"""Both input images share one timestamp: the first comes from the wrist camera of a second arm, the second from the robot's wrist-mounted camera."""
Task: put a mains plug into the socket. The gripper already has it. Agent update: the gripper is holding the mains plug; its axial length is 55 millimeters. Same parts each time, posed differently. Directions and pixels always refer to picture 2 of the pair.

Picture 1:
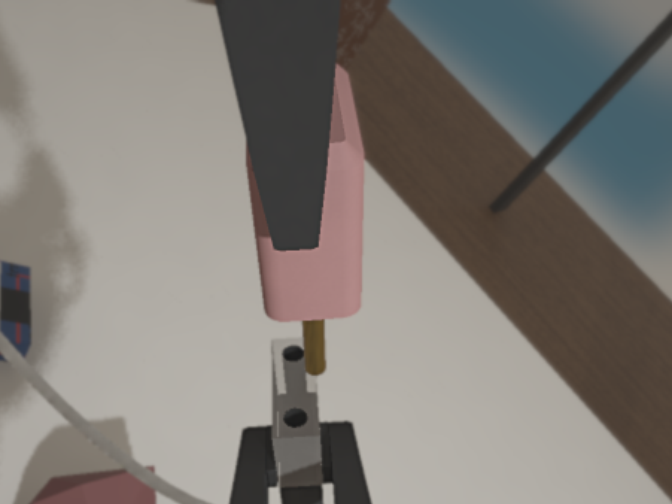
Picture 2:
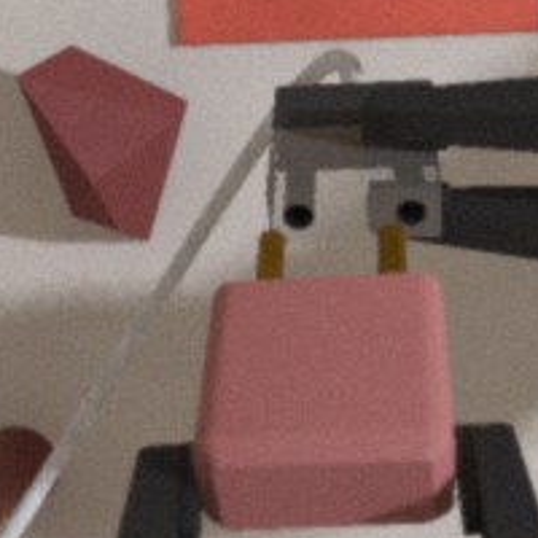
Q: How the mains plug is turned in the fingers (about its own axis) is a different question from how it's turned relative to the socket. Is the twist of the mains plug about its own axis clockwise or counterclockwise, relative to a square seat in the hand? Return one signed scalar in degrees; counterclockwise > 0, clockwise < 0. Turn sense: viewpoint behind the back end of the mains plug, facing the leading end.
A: 1

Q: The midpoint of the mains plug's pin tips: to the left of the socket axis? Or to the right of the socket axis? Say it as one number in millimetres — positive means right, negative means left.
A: -3.7

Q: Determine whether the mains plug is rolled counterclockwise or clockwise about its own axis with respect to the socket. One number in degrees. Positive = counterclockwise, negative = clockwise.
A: 1

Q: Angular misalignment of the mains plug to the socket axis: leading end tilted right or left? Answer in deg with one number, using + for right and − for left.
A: 0

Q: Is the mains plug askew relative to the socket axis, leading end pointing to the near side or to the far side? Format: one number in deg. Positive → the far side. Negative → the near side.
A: 0

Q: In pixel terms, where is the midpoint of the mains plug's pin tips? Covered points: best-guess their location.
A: (331, 234)

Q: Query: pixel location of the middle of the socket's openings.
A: (354, 215)

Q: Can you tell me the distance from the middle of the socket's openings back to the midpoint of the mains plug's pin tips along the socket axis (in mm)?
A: 11.7

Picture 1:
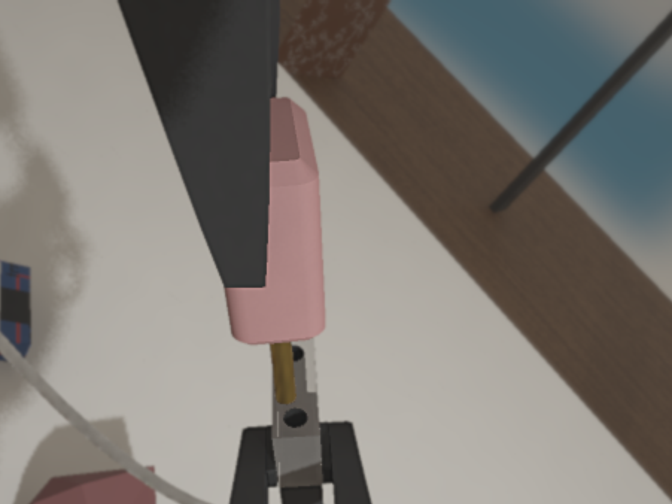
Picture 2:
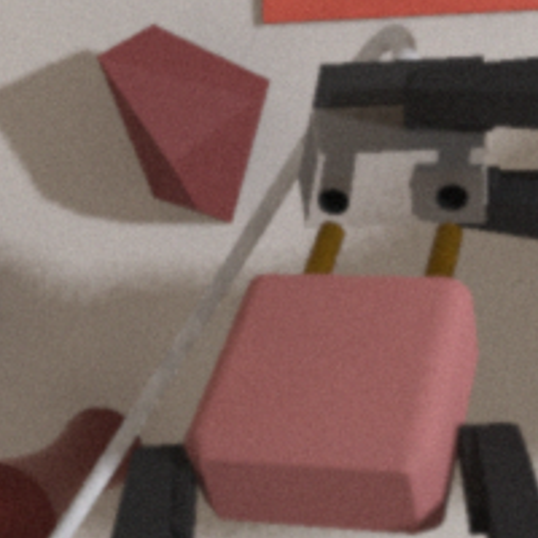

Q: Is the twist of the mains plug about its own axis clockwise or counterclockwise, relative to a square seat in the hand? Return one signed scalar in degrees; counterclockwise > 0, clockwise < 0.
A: 6

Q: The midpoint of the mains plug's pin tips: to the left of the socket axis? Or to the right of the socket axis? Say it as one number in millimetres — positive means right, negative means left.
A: 0.2

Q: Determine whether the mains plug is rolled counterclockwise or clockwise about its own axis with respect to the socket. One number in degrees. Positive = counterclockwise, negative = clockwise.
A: 3

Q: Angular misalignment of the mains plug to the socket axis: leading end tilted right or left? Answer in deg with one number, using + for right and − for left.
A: 7

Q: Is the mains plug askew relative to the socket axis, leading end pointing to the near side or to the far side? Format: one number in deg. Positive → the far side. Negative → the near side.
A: -2

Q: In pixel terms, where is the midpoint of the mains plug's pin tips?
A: (390, 230)

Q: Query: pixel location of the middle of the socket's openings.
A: (392, 200)

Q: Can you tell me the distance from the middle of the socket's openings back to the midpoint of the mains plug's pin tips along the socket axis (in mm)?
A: 5.2

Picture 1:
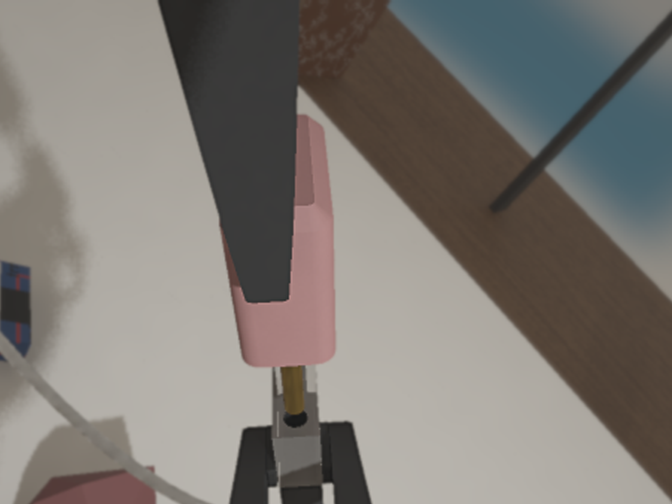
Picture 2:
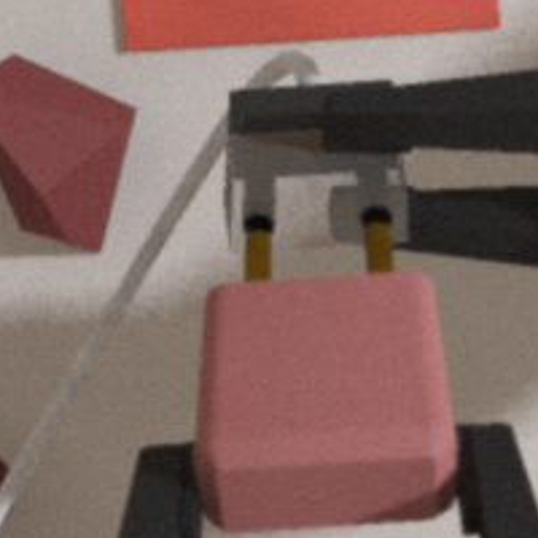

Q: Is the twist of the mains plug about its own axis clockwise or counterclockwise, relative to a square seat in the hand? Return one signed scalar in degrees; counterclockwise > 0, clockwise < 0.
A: 0

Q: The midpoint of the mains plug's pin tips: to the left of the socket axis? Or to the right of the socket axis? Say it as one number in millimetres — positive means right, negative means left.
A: 0.0

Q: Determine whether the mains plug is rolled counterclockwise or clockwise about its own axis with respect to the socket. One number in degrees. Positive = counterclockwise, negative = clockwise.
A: 0

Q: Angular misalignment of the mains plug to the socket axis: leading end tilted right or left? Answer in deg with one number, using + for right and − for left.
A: 0

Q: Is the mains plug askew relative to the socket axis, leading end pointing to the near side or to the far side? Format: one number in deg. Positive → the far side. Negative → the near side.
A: 0

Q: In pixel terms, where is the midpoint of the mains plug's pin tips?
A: (317, 235)

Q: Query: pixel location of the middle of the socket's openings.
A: (317, 222)

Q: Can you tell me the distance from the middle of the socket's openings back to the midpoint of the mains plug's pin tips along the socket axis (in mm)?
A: 3.5

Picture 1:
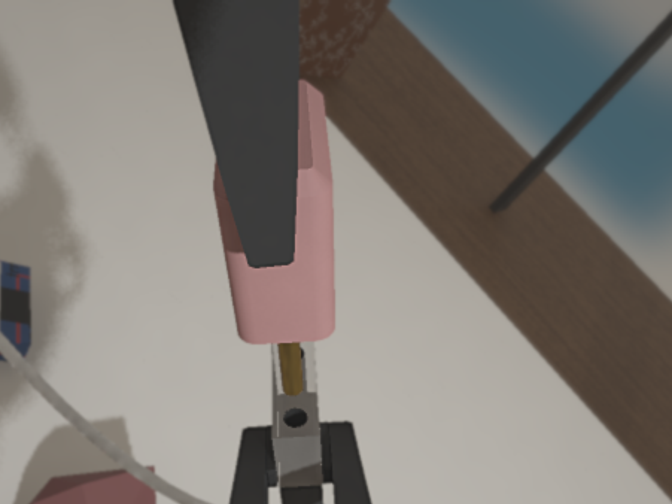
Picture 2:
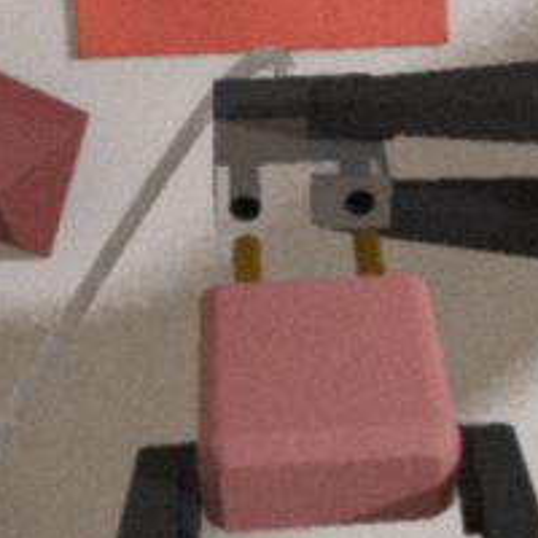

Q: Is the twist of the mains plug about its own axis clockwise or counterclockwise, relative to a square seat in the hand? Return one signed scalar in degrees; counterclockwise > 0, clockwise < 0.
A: -3

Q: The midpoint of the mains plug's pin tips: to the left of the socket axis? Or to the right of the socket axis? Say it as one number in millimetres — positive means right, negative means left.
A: 0.0

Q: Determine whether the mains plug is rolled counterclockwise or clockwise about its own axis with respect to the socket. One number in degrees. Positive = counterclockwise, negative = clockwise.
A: 0

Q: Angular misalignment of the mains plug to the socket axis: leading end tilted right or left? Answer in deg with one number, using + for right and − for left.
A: 0

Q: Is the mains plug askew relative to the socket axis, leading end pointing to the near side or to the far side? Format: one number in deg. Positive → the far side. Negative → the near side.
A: 0

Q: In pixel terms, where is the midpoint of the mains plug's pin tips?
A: (306, 240)

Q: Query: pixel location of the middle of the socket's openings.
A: (302, 205)

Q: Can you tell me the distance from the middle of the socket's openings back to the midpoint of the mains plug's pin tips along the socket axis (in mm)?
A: 9.8

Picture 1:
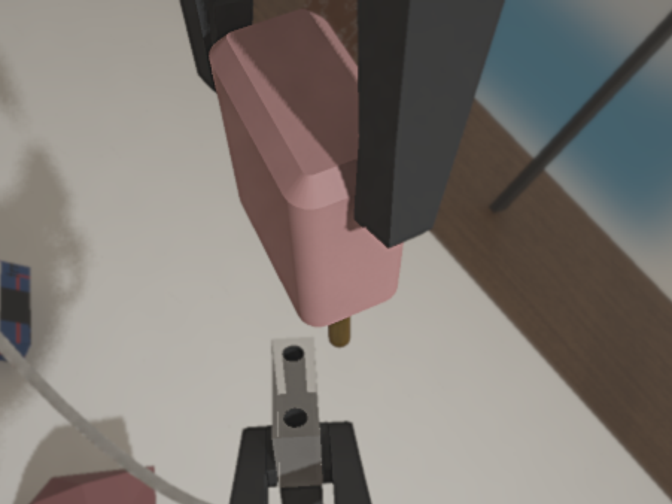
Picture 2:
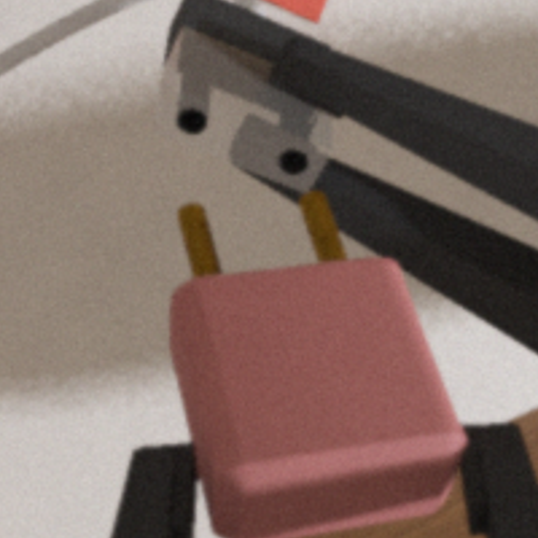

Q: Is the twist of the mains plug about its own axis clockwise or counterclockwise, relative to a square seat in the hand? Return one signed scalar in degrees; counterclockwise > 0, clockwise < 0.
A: -10

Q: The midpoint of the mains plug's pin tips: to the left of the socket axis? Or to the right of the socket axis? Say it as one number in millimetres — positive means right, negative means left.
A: 2.0

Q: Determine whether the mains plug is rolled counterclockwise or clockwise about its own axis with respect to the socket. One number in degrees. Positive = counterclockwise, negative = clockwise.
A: 21

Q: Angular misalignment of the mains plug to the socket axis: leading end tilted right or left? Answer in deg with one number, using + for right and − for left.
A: -15

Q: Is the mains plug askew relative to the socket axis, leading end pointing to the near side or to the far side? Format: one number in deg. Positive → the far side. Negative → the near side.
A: -7

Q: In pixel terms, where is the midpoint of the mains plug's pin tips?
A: (251, 204)

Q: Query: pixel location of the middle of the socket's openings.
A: (243, 142)

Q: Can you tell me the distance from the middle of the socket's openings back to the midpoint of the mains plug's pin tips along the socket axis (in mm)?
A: 25.0
